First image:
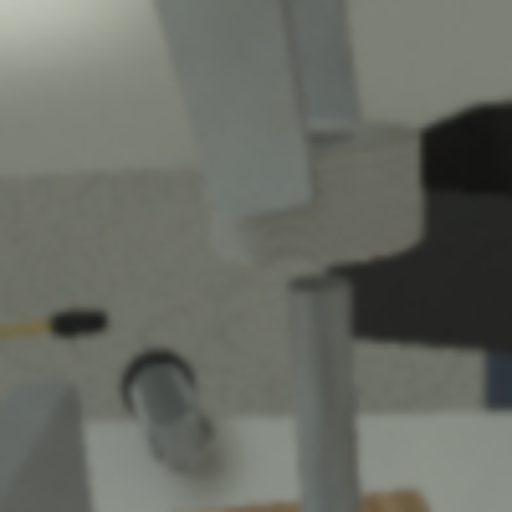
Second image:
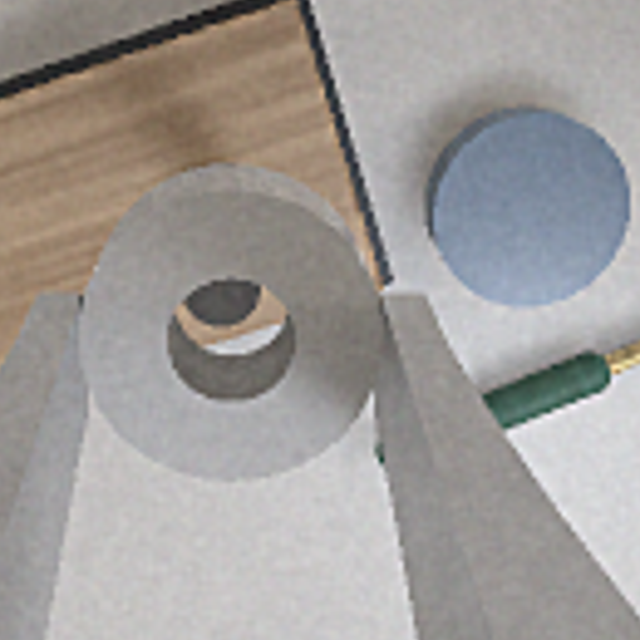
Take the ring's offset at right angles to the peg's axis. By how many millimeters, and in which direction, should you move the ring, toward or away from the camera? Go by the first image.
1.5 mm away from the camera
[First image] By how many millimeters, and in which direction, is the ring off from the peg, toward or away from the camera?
1.5 mm toward the camera
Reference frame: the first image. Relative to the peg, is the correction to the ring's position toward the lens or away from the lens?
Away from the lens
